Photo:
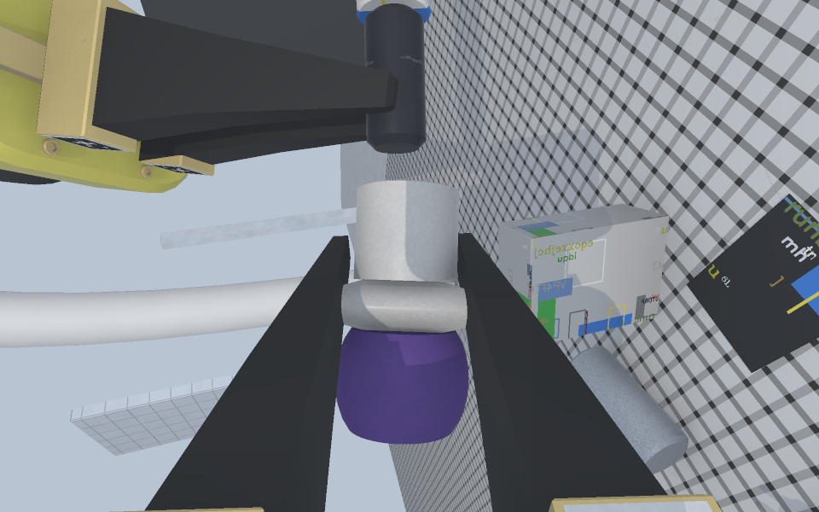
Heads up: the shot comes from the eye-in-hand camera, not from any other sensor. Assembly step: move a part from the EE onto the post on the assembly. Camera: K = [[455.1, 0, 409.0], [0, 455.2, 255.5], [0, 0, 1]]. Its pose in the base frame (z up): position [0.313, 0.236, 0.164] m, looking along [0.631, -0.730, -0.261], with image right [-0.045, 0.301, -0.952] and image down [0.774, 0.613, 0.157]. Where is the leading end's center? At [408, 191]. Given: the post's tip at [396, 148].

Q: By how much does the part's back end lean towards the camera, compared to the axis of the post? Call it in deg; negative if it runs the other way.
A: 2.9
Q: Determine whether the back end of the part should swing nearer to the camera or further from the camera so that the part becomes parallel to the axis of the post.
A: Further
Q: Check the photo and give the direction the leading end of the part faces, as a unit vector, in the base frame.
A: [-0.74, -0.64, -0.20]
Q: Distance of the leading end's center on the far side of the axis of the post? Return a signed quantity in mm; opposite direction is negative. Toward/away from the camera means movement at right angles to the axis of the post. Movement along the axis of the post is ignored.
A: -3.0
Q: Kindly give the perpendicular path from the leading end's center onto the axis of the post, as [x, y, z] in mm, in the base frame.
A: [2.1, -3.0, 2.0]
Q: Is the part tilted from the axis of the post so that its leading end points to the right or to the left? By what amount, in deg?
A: 3.2° right
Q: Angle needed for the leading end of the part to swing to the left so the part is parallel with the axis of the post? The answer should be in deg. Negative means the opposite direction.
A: 3.2
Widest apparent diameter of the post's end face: 45 px
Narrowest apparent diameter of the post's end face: 11 px
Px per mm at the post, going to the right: 3.7
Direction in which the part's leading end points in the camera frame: [0.03, -1.00, 0.06]
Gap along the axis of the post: 12.1 mm
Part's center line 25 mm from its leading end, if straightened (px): [410, 285]
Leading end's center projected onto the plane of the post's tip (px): [407, 145]
